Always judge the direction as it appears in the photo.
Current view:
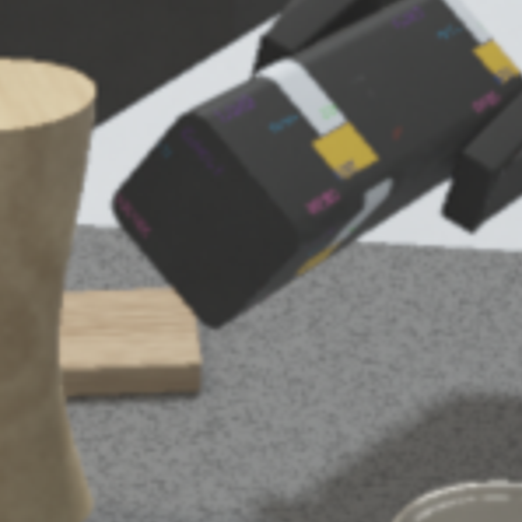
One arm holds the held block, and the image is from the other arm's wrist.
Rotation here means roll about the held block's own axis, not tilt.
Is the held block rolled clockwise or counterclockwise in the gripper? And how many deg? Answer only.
20° clockwise
